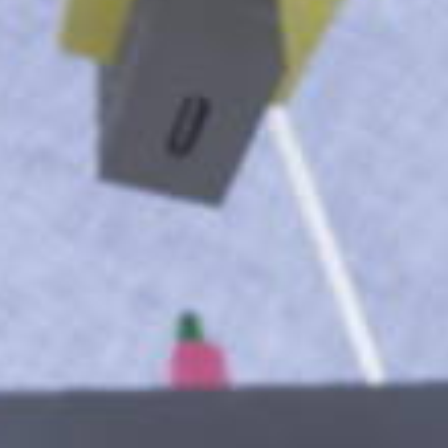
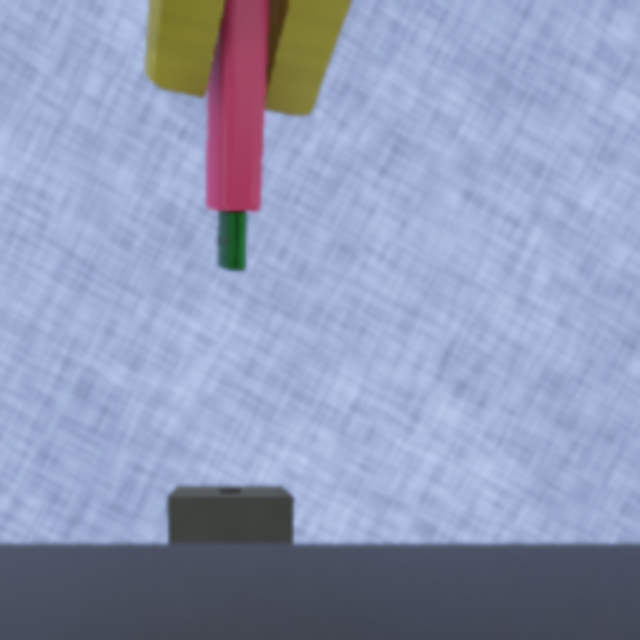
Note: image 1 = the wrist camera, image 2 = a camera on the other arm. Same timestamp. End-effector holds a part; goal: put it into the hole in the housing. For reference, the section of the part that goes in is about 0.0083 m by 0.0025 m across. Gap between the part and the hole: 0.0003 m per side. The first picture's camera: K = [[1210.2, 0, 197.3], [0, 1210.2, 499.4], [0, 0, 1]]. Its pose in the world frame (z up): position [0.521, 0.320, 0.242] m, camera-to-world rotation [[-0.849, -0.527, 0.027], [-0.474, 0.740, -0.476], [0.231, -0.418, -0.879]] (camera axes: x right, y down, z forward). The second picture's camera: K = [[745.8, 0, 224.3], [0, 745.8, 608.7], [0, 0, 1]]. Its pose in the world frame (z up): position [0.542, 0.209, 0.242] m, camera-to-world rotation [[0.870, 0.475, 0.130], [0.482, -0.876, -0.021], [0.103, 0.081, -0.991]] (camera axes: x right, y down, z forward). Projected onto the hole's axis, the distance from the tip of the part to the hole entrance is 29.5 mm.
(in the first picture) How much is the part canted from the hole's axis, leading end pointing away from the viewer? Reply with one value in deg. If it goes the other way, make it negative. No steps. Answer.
15

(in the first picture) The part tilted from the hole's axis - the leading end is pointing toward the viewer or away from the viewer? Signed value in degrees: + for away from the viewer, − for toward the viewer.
15

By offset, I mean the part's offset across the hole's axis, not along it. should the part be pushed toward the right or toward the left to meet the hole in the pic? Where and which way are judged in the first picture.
toward the right

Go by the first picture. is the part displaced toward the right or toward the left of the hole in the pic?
toward the left

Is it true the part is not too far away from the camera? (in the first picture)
No

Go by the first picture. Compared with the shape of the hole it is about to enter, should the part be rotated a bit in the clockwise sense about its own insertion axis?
Yes

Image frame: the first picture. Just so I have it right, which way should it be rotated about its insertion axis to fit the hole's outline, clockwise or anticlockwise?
Clockwise

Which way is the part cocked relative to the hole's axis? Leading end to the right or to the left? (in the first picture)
left

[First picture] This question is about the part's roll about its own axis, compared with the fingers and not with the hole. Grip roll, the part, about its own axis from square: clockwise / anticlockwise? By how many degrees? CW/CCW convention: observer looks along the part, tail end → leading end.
clockwise, 6°

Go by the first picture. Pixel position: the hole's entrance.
(188, 127)

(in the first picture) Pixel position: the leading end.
(186, 343)

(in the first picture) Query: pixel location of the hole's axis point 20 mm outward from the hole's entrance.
(195, 253)

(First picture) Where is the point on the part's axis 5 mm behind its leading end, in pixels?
(192, 371)

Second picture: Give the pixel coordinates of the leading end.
(230, 269)

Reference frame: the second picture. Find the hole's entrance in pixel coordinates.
(230, 490)

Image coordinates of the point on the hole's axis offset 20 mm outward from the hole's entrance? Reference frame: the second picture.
(230, 339)

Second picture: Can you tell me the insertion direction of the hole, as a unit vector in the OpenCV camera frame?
[0.00, 0.97, 0.22]

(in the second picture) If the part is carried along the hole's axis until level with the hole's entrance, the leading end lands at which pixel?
(230, 488)

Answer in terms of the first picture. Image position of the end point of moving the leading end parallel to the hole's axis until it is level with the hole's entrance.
(177, 151)

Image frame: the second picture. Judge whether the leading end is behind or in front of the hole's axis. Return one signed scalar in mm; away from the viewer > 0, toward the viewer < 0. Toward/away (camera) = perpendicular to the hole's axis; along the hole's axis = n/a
3.7

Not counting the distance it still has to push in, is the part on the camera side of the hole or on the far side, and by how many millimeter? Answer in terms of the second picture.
On the far side, 3.7 mm.

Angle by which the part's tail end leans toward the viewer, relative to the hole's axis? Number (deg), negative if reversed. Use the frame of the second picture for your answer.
16

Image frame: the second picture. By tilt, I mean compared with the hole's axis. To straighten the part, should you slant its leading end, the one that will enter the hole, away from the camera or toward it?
toward
